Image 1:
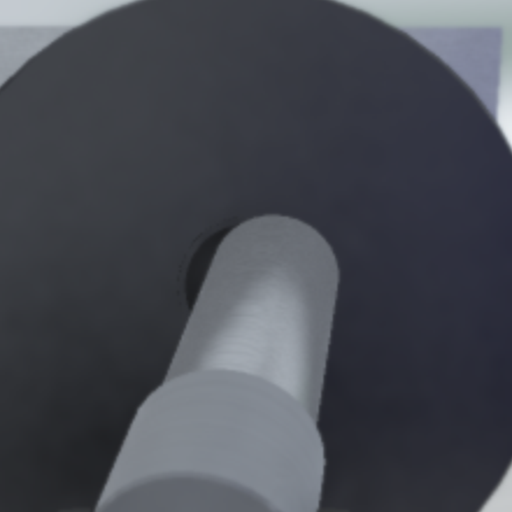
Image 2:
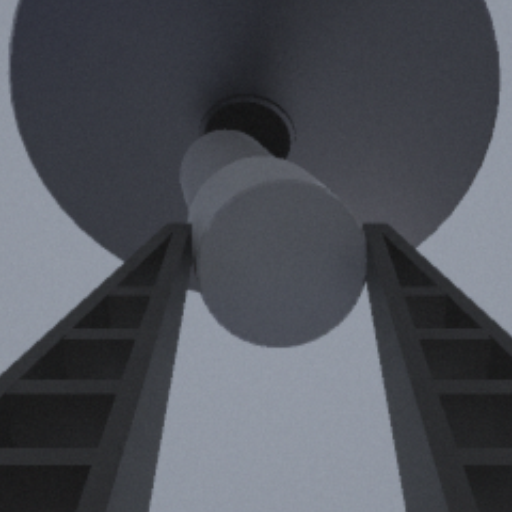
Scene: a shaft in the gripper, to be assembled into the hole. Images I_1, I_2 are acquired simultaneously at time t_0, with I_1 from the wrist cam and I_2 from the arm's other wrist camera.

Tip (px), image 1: (274, 276)
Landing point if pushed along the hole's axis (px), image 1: (267, 273)
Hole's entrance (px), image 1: (244, 286)
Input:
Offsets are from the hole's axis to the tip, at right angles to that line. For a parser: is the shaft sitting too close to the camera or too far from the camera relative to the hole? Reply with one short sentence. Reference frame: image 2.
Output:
It is too far from the camera.
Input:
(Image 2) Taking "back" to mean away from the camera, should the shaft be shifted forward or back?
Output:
forward
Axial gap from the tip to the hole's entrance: 1.44 cm
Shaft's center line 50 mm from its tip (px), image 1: (239, 405)
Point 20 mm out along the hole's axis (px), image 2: (241, 178)
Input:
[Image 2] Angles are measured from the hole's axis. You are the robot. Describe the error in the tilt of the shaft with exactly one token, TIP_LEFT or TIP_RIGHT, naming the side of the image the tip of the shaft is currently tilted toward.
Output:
TIP_LEFT
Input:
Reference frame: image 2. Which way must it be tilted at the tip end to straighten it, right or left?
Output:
right
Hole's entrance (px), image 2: (246, 141)
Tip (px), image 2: (225, 175)
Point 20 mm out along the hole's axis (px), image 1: (252, 291)
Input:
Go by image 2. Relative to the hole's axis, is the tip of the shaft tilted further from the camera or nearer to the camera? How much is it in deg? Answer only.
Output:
Further, 21.8 degrees
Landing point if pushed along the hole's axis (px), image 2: (230, 149)
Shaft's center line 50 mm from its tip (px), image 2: (250, 213)
